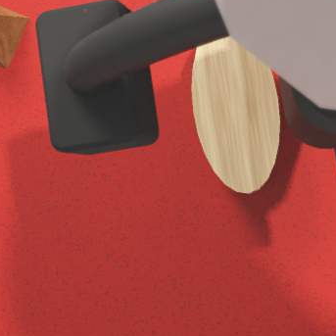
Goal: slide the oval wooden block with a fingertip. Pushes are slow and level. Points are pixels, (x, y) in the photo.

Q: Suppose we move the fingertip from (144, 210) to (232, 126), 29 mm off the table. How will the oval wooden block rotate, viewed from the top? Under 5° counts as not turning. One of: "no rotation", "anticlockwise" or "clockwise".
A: anticlockwise
